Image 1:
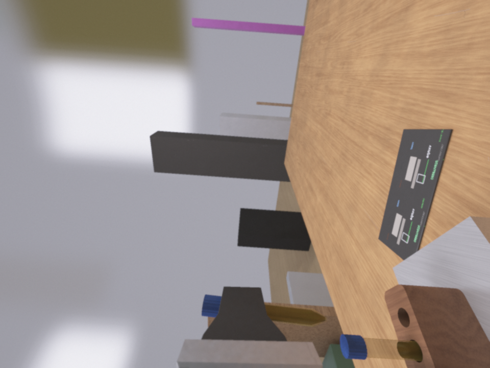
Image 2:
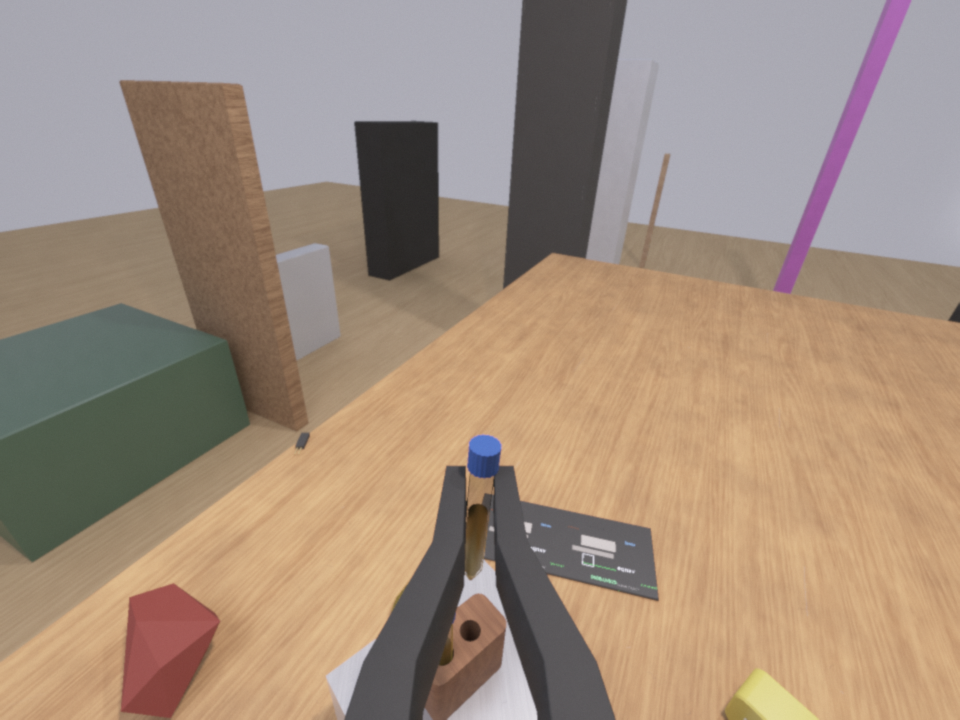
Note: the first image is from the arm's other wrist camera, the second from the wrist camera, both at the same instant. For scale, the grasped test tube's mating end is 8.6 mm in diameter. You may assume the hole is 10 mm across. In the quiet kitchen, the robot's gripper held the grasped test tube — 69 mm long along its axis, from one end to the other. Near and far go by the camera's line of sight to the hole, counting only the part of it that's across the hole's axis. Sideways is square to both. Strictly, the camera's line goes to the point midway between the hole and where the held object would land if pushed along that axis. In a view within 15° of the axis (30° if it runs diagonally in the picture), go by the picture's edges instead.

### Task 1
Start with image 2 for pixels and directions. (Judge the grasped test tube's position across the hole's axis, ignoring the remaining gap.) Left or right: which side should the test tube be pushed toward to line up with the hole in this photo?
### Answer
right
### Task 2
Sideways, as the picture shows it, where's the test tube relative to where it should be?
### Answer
Too far left
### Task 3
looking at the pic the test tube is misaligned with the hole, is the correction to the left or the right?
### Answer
to the right
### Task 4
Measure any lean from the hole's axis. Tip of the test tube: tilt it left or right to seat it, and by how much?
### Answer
Right by 2°
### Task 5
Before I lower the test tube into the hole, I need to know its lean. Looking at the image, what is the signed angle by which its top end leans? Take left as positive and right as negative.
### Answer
-2°
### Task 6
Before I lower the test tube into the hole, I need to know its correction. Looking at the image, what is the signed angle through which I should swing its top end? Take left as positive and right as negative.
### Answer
2°
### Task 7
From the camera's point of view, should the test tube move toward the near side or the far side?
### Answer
Toward the far side.
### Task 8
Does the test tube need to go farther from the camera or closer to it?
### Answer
Farther from the camera, by 5.3 mm.
